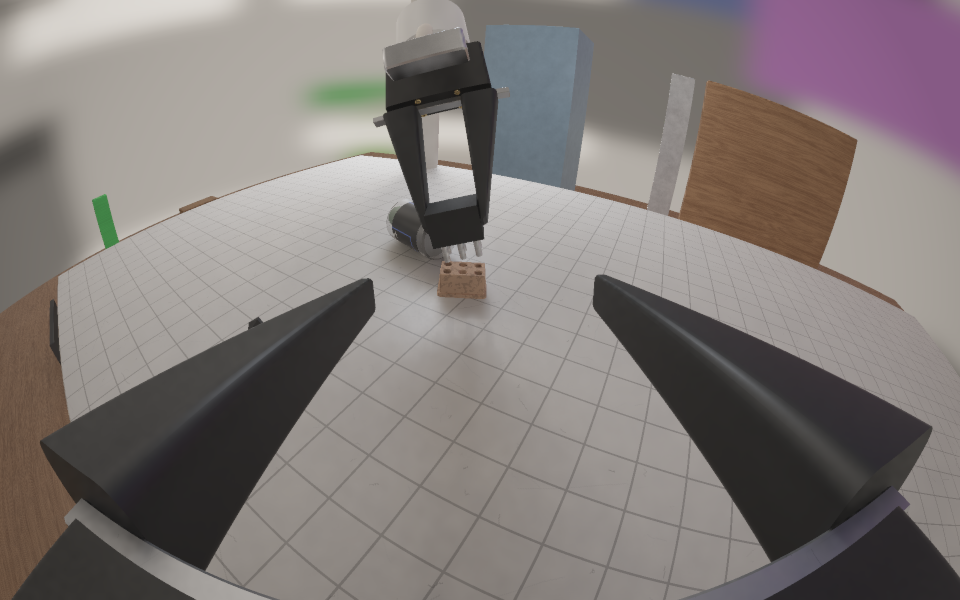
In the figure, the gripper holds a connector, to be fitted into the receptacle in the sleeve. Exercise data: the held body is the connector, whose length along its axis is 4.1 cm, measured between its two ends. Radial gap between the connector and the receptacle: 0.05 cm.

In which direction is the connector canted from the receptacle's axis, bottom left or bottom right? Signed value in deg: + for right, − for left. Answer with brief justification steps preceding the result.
Bottom at (463, 254)
30 mm back along its center line: (454, 218)
If it were straight, that would be at (465, 216)
The difference has a component of 11.0 px left
At about 1.39 px/mm, that's 11.0 / 1.39 = 7.9 mm
Its upper end leans asin(7.9 / 30) = 15° that way, so its bottom points right
Answer: +15
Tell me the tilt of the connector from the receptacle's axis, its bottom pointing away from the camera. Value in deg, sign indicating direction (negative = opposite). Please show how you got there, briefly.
Bottom at (463, 254)
30 mm back along its center line: (454, 218)
If it were straight, that would be at (465, 216)
The difference has a component of 0.6 px toward the camera
At about 0.48 px/mm, that's 0.6 / 0.48 = 1.2 mm
Its upper end leans asin(1.2 / 30) = 2° that way, so its bottom points away from the camera
Answer: +2
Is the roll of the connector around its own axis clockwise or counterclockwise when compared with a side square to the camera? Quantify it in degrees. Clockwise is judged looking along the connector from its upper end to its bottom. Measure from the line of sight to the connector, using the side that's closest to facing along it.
Clockwise, 8 degrees
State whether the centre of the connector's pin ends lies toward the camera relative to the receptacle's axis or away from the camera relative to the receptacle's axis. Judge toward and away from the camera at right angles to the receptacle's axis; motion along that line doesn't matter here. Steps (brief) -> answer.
Bottom at (463, 254), receptacle at (463, 268)
Gap along the axis ≈ 13.3 mm
Pushed straight in, it lands at (463, 269)
Its miss has a component of 1.6 px toward the camera
Scale that way ≈ 0.61 px/mm
Offset = 1.6 / 0.61 = 2.6 mm
Answer: Toward
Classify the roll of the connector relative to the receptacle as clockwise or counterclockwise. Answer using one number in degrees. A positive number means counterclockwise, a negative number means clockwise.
0
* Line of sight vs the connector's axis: 63 degrees
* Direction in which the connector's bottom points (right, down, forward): [0.20, 0.81, 0.56]
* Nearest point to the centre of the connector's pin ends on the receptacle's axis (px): (463, 252)
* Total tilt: 15 degrees
